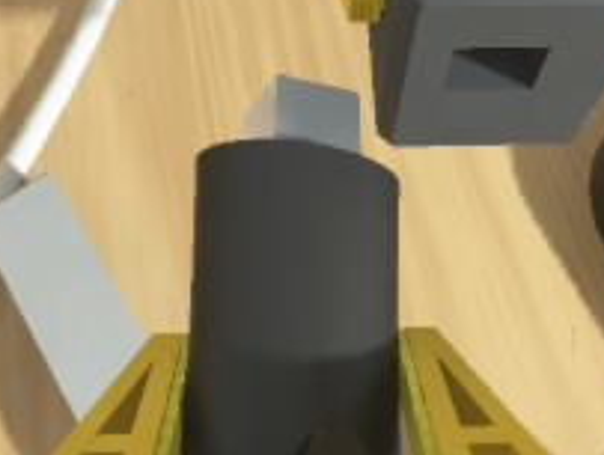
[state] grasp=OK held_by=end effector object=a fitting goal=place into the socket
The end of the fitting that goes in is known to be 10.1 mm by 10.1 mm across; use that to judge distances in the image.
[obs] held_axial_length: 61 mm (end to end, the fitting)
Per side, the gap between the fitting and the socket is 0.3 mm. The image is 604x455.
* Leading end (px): (300, 101)
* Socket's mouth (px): (494, 69)
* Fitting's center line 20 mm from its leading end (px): (296, 283)
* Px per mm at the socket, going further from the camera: 3.9
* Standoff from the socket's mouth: 2 mm
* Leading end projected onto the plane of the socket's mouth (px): (300, 86)
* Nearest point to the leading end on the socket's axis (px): (497, 85)
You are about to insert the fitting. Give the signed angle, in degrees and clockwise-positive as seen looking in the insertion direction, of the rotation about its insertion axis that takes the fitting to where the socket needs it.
-23°
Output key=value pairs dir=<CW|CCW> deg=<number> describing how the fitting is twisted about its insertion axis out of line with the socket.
dir=CW deg=23
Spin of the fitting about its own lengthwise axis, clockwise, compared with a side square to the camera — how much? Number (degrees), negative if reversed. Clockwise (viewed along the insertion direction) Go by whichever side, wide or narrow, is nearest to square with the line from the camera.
+23
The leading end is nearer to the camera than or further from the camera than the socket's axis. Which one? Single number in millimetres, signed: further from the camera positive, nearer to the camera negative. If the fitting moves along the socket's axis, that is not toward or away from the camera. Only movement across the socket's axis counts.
0
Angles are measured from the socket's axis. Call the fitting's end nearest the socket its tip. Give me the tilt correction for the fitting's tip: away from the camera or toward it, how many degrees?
Toward the camera, 4°
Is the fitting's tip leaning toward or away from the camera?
It's leaning away from the camera.
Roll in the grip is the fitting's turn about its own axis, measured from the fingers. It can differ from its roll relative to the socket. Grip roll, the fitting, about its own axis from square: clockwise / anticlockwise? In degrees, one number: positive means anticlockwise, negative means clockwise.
-24
